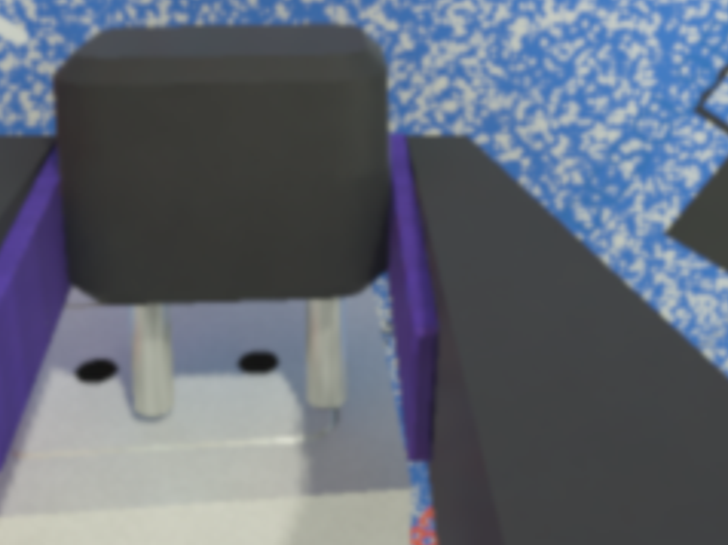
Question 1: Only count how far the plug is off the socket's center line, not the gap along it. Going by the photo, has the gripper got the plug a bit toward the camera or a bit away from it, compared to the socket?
A bit toward the camera, 10.8 mm.

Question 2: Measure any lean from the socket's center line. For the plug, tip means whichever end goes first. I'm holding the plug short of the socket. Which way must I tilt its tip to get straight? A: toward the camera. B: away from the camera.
B

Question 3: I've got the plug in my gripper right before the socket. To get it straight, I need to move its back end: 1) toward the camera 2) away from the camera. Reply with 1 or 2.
1

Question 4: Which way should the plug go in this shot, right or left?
It should go left.

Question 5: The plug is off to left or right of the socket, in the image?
Right

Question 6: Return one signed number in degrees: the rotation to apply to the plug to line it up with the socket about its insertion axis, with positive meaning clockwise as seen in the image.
-3
